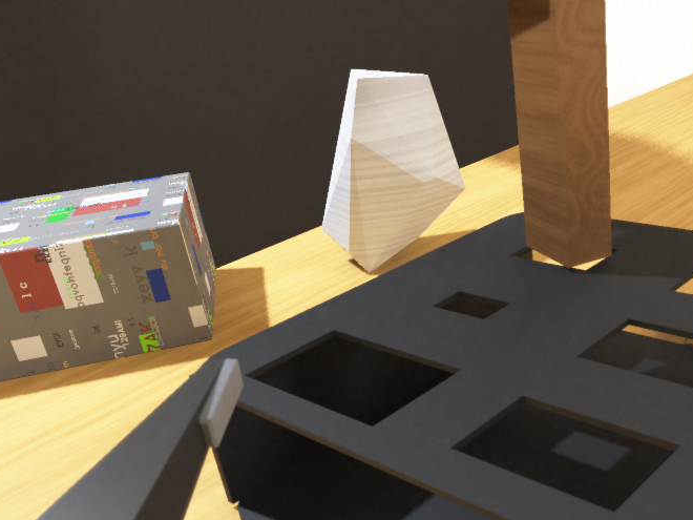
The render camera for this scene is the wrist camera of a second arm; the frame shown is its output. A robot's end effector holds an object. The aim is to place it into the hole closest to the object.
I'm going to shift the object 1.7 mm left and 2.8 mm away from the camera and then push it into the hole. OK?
Not yet. Turn the object 24° counterclockwise, as seen from its back end. Then make that move, and guide it straight in.

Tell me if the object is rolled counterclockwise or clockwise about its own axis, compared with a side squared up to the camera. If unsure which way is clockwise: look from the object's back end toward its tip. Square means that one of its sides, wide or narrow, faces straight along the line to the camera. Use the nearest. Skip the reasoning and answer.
Counterclockwise
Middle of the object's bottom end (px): (567, 250)
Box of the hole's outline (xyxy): [512, 238, 615, 268]
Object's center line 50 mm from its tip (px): (560, 111)
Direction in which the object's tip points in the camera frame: [0.10, 0.87, 0.48]
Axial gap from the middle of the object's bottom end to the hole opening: 1.6 mm
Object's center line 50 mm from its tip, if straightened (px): (560, 111)
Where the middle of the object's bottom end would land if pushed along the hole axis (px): (568, 254)
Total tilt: 0°
